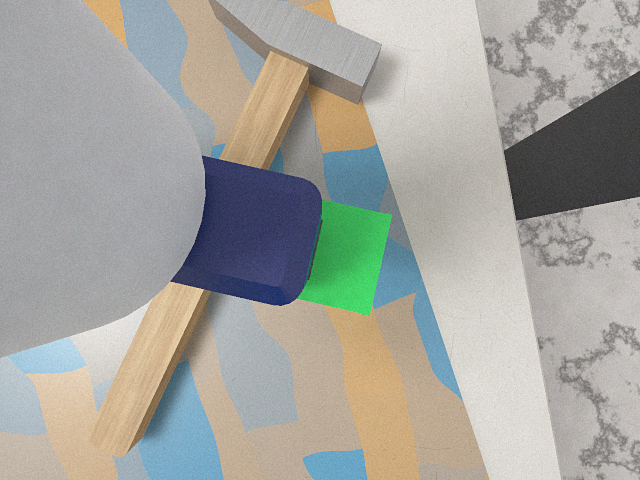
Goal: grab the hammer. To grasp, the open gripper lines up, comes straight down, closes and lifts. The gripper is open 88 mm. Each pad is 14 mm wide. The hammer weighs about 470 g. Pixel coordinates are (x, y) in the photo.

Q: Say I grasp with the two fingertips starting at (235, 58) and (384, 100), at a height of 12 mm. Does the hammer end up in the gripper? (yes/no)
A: yes
